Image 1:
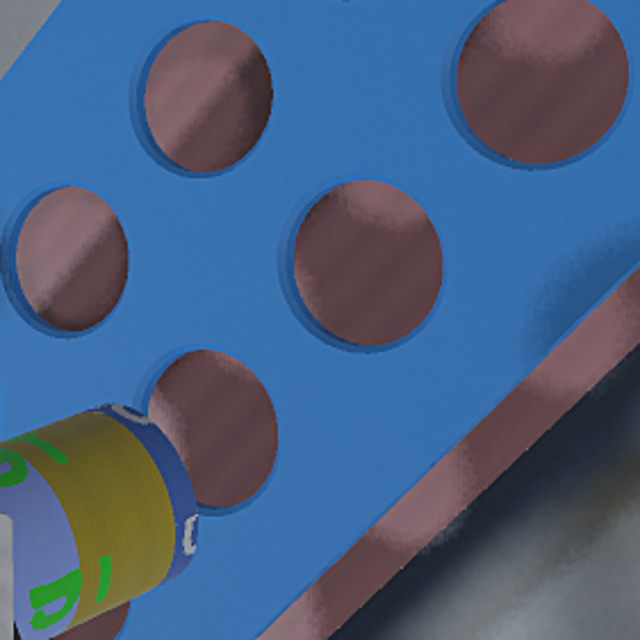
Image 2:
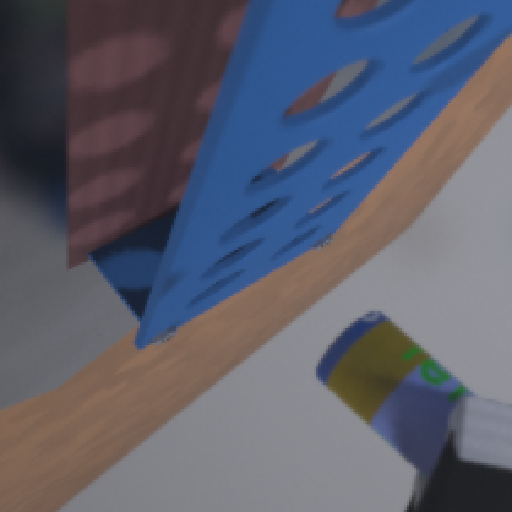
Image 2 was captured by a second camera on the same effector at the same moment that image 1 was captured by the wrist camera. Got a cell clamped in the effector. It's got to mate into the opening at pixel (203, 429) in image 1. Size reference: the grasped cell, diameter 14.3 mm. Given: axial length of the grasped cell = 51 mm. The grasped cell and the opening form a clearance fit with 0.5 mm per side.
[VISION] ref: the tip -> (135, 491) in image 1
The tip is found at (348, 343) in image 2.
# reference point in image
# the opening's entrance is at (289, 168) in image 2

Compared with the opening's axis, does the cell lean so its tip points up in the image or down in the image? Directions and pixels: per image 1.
up

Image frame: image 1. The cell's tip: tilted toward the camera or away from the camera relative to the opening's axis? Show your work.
If it were straight, the cell would be seen about 32° from end-on
It's seen about 51° from end-on
Its tail end leans 51 - 32 = 19° away from the camera, so its tip points toward the camera
=> toward

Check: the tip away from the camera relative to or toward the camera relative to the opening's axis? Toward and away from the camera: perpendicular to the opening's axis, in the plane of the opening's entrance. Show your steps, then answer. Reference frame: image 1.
Image 1: tip at (135, 491), opening at (203, 429)
Image 2: tip at (348, 343), opening at (289, 168)
Let g be the gap along the axis, d the offset away from image 1's camera, and s the offset downward in image 1
s ≈ 3.8 mm
In image 1 it looks 6.3 mm out along the axis: 0.48 g + 0.87 d - 0.02 s = 6.3
In image 2 it looks 28.1 mm out along the axis: 0.97 g - 0.13 d - 0.19 s = 28.1
Solving: g = 28.6 mm, d = -8.4 mm
=> toward
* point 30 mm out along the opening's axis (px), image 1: (28, 465)
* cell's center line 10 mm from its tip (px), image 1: (39, 531)
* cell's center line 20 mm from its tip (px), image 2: (438, 424)
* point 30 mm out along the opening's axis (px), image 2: (400, 316)
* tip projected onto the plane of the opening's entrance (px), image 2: (241, 201)
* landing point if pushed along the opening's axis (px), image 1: (291, 451)

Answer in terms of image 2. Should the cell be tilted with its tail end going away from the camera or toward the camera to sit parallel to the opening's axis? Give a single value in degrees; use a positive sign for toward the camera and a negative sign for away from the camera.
-17
